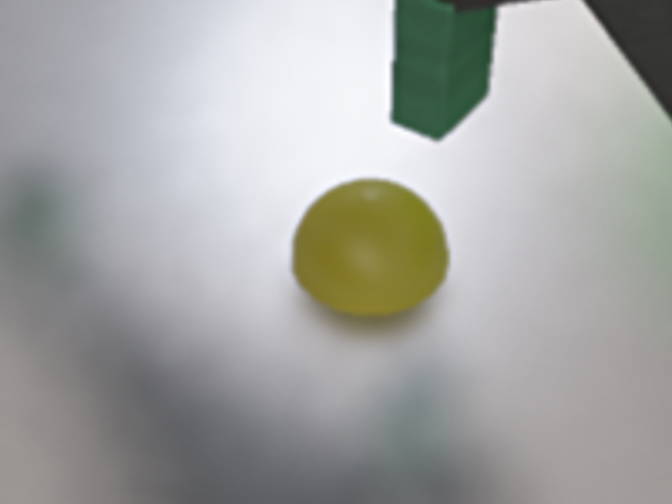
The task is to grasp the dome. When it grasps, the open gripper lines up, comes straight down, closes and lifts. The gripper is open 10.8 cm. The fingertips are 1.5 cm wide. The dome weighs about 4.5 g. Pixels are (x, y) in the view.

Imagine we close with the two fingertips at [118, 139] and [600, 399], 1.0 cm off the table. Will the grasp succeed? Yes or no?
No
